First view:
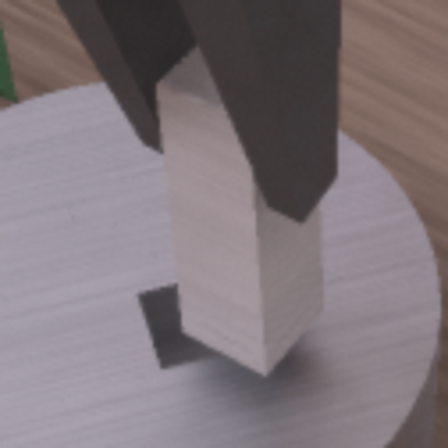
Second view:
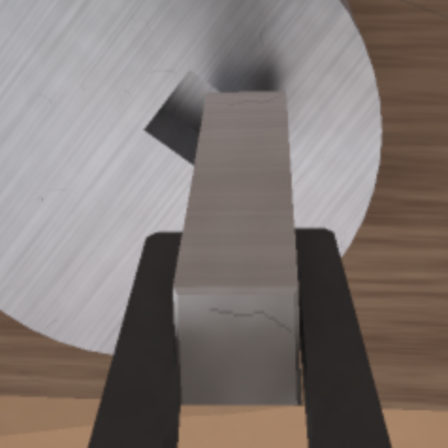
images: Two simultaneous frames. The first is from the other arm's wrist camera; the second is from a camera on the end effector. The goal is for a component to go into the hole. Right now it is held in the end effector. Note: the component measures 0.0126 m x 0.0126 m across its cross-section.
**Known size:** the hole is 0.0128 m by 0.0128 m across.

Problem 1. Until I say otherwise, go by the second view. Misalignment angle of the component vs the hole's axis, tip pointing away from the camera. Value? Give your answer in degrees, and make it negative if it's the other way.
1.1

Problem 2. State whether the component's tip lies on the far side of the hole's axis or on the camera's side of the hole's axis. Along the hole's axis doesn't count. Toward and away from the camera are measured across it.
camera's side

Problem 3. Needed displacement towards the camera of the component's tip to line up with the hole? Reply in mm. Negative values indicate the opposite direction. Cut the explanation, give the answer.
-1.6

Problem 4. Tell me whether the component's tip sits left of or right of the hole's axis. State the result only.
right

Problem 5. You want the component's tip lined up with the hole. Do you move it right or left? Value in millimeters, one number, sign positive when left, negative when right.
8.2
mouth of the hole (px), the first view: (197, 318)
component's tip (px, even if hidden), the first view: (253, 323)
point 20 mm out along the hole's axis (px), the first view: (188, 213)
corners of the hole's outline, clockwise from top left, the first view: (136, 293), (232, 269), (260, 344), (161, 370)
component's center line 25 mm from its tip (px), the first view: (243, 180)
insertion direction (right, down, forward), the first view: [0.03, 0.70, 0.72]
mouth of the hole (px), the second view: (197, 122)
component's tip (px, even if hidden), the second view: (247, 129)
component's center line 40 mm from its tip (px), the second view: (238, 332)
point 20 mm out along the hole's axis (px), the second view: (187, 200)
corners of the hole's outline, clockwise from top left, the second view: (189, 69), (252, 115), (205, 174), (143, 130)
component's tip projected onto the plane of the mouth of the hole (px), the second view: (247, 116)
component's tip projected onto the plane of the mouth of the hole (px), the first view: (255, 343)

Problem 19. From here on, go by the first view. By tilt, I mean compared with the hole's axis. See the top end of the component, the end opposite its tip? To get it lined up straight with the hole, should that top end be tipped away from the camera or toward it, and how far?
Toward the camera, 1.9 degrees.

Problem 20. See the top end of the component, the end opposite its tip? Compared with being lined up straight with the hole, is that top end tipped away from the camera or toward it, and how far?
Away from the camera, 1.9 degrees.
